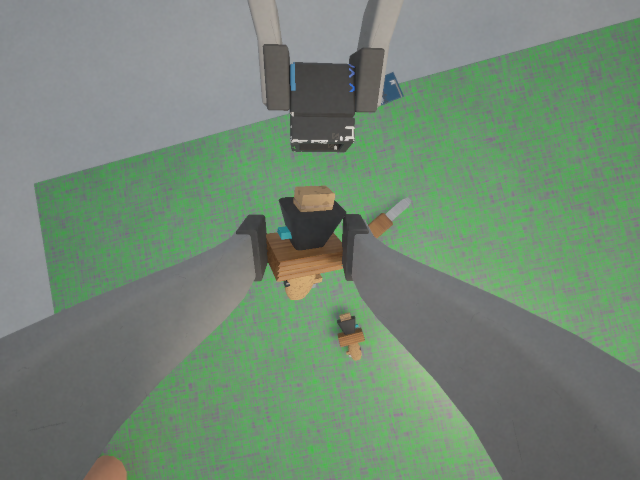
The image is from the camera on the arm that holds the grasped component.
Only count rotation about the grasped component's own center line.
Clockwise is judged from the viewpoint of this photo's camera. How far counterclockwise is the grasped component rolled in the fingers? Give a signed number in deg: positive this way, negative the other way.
+24.6

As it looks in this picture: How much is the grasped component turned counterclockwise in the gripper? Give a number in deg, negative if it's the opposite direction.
+24.6

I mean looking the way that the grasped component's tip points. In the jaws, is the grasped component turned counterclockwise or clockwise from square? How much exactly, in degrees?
Clockwise, 24.6°

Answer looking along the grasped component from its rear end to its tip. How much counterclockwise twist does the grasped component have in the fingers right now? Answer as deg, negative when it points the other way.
-24.6
